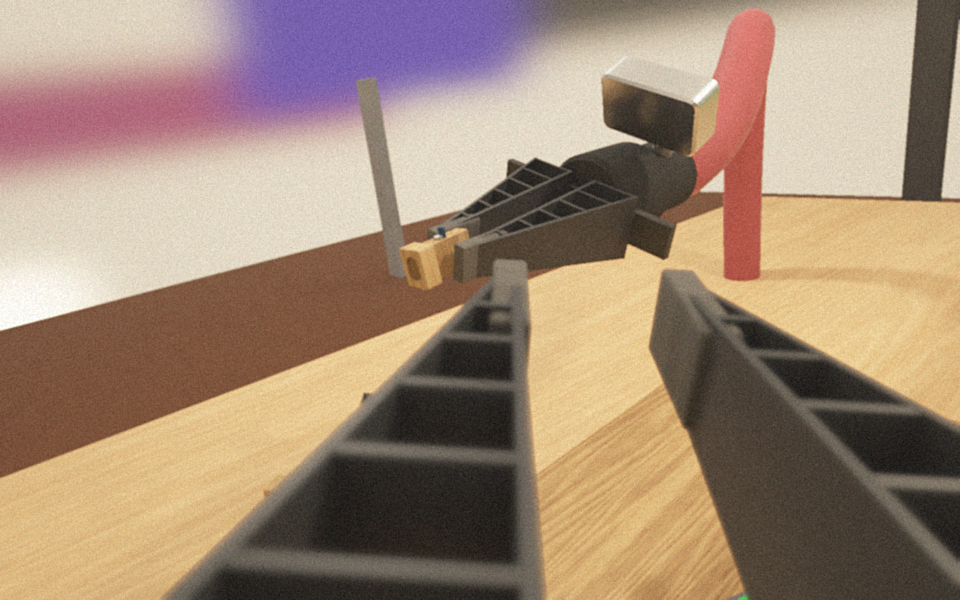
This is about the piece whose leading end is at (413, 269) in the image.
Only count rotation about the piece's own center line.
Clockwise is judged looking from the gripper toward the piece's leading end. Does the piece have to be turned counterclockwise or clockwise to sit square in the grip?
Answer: Counterclockwise

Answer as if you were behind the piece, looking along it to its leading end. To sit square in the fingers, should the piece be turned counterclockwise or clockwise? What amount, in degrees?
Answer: Counterclockwise, 18°

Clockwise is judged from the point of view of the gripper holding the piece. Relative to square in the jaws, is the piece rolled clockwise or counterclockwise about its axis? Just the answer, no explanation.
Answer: Clockwise
